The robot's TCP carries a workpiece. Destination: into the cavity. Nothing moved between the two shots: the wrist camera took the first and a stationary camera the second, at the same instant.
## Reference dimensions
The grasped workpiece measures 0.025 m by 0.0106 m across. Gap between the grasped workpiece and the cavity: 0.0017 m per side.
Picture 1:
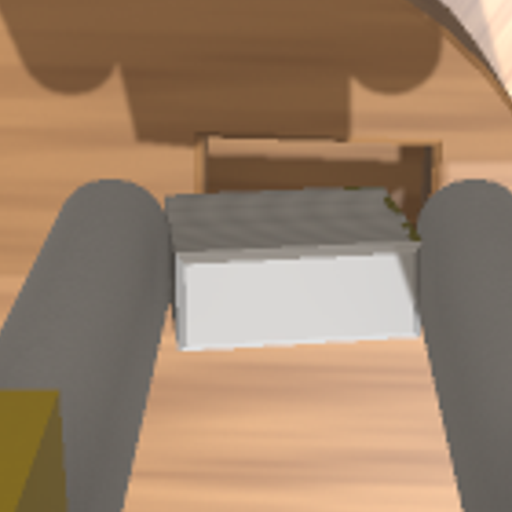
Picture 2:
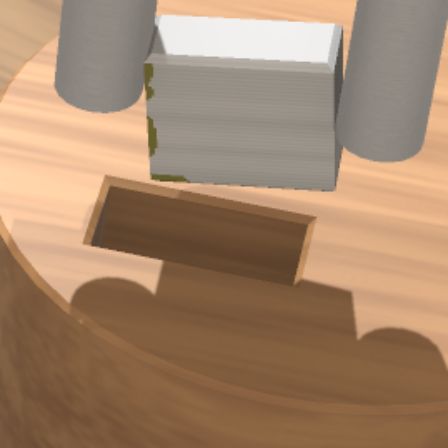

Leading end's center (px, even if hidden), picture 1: [273, 232]
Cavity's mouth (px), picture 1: [316, 197]
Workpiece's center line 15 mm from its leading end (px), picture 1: [292, 277]
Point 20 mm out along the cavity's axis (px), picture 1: [319, 254]
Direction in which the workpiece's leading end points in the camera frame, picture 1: [-0.14, -0.33, 0.93]
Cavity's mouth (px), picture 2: [200, 230]
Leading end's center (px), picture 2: [247, 166]
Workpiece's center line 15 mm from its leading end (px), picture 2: [244, 77]
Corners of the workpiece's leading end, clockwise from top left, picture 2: [168, 141], [336, 151], [329, 191], [158, 181]
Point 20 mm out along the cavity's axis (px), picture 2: [216, 116]
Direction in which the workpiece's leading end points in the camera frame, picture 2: [0.07, 0.77, 0.64]
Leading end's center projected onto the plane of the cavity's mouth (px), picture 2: [237, 236]
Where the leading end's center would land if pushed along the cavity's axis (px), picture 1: [275, 198]
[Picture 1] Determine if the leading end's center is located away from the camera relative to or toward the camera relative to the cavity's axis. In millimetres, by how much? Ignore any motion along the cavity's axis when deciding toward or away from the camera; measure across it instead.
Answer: 0.0 mm
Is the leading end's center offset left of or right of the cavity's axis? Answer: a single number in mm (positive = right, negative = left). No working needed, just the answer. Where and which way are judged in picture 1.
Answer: -5.1
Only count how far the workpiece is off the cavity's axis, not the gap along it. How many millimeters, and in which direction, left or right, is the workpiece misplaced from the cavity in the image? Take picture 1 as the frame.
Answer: 5.1 mm, left
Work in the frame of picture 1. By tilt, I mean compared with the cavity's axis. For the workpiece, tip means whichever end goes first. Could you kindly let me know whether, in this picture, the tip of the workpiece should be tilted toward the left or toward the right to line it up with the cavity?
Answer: The tip should be tilted toward the right.
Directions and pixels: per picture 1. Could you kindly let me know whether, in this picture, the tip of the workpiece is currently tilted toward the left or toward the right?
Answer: The tip is tilted toward the left.
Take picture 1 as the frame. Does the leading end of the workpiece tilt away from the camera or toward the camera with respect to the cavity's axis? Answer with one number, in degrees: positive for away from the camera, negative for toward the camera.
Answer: 1
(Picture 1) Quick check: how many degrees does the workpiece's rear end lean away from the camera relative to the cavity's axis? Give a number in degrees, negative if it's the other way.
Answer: -1
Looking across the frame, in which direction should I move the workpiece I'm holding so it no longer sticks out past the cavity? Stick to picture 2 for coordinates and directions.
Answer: To the left.
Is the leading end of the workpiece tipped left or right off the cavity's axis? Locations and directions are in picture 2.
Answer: Right
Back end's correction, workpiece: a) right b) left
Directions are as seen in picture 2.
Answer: a
